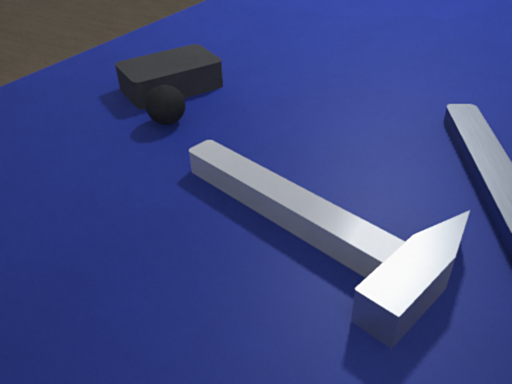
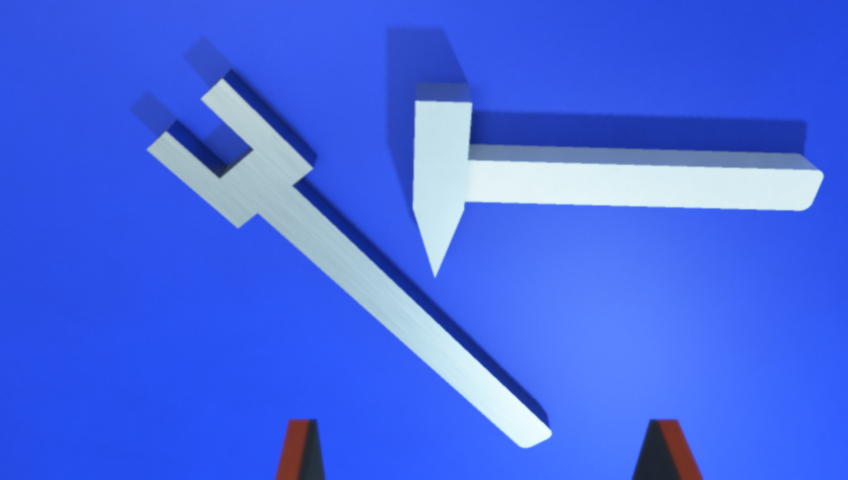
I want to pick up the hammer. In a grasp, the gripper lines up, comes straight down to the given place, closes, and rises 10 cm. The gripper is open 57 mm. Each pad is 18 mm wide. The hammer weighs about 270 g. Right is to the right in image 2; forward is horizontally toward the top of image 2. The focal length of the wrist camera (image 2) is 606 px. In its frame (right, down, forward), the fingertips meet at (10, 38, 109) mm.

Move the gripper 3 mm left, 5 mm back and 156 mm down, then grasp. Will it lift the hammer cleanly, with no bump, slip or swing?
Yes.
